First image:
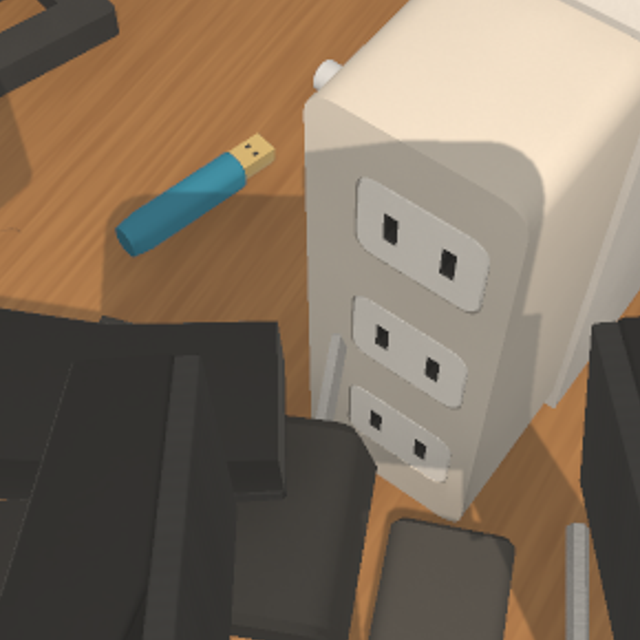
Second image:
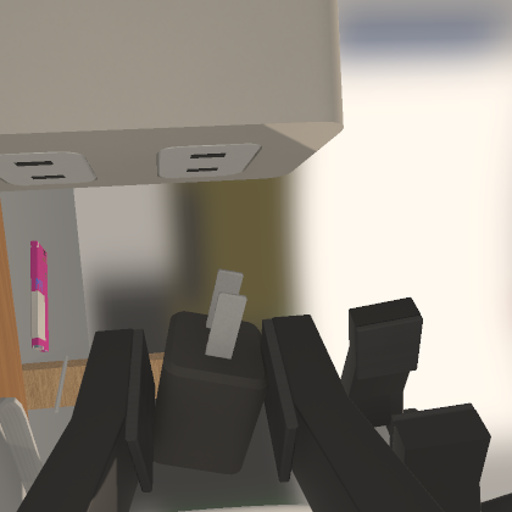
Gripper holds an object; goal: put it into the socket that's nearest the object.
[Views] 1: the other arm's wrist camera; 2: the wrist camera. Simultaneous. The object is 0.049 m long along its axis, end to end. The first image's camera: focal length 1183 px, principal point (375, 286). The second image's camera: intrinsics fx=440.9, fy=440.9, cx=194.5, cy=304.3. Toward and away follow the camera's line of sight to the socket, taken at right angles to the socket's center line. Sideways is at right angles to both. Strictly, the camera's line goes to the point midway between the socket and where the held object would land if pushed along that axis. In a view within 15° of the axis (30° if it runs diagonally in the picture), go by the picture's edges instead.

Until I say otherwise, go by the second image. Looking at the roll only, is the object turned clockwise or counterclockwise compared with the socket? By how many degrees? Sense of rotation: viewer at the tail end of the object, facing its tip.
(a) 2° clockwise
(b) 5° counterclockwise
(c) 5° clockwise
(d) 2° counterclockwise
b
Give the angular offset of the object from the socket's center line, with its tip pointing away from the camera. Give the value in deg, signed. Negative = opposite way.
-25
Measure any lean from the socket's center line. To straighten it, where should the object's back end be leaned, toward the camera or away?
It should be leaned toward the camera.
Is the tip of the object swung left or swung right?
It's swung right.
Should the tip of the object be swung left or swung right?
It should be swung left.
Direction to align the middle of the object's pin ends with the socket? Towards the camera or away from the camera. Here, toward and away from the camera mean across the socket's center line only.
Away
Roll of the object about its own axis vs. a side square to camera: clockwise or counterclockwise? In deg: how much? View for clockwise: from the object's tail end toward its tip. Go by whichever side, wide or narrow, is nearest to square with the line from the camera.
Clockwise, 8°
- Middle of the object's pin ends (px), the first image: (303, 334)
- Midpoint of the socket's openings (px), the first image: (418, 247)
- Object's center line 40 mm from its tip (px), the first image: (254, 574)
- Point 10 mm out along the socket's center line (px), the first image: (386, 284)
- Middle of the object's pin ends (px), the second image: (232, 282)
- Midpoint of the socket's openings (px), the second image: (205, 163)
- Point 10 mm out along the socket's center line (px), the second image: (207, 205)
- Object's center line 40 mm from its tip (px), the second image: (201, 409)
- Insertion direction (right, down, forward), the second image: [-0.07, -1.00, -0.06]
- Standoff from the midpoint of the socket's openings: 29 mm
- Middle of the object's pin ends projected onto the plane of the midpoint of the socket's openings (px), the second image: (224, 157)
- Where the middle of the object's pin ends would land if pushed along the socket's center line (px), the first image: (402, 223)
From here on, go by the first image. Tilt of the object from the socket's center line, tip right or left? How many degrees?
Left, 29°
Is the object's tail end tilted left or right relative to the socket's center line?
Right
